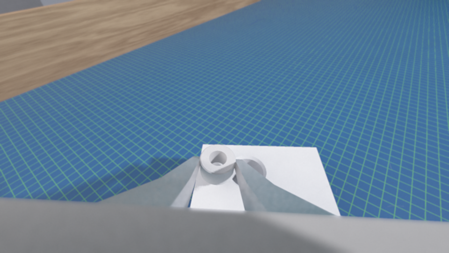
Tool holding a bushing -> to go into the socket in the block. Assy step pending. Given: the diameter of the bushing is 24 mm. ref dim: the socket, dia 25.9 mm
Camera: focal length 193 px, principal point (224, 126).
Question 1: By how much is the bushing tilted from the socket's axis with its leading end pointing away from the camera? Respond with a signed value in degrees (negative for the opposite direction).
3
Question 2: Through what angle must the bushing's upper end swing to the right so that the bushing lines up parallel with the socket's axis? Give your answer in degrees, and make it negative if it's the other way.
-7
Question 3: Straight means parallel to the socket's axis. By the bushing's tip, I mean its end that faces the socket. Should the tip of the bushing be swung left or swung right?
It should be swung right.
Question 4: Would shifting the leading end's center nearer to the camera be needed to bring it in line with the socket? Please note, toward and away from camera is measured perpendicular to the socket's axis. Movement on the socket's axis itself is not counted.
No
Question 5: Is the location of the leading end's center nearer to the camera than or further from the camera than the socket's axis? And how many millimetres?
Nearer, 5.3 mm
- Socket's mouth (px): (246, 170)
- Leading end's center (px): (216, 169)
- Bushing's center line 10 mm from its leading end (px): (217, 162)
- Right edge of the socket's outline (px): (263, 170)
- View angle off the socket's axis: 34°
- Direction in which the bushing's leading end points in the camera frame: [-0.08, 0.68, 0.72]
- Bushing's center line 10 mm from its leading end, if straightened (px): (216, 161)
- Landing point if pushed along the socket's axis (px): (217, 177)
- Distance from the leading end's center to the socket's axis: 22.8 mm
